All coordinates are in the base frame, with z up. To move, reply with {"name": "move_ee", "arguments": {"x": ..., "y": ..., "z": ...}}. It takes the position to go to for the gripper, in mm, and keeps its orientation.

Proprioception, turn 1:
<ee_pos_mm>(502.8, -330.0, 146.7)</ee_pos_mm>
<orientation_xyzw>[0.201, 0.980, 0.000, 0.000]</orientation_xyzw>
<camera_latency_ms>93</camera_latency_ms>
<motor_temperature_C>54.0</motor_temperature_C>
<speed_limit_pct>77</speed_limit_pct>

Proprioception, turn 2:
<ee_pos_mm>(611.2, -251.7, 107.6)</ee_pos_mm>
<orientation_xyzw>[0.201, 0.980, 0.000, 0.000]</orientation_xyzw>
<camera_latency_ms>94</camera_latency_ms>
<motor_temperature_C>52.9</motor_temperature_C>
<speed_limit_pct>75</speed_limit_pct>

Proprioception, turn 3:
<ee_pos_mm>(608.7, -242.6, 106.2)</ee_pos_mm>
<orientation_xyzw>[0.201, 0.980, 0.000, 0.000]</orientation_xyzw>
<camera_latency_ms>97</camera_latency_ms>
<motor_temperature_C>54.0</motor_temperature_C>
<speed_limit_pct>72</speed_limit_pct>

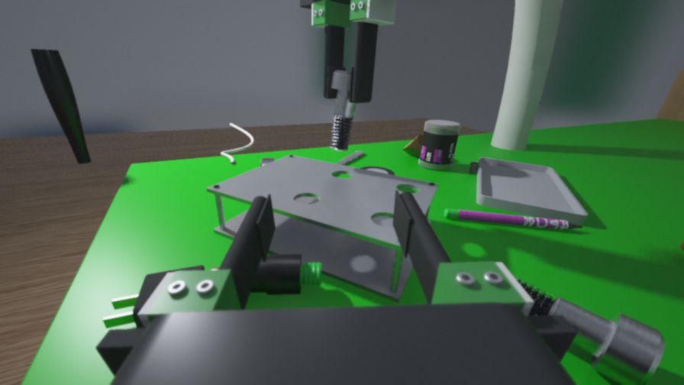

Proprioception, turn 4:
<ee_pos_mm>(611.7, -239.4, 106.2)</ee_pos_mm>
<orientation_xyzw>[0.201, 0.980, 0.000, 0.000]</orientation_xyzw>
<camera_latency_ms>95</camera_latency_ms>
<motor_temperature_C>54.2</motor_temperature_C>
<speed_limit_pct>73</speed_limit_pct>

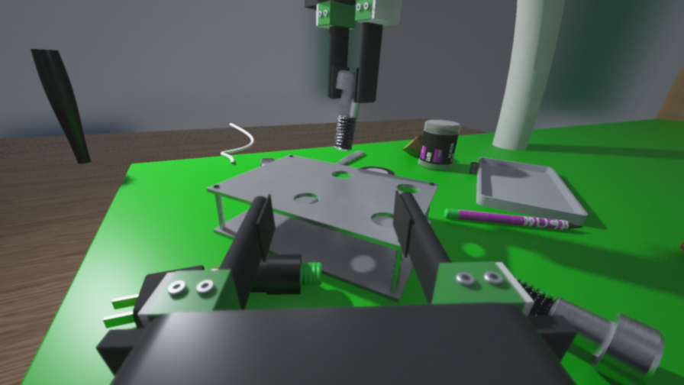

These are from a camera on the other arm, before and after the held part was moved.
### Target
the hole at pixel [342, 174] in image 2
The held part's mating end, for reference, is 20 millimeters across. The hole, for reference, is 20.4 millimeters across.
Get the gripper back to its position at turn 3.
{"name": "move_ee", "arguments": {"x": 608.7, "y": -242.6, "z": 106.2}}
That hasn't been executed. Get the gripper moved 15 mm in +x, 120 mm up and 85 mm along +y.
{"name": "move_ee", "arguments": {"x": 626.7, "y": -154.4, "z": 226.2}}
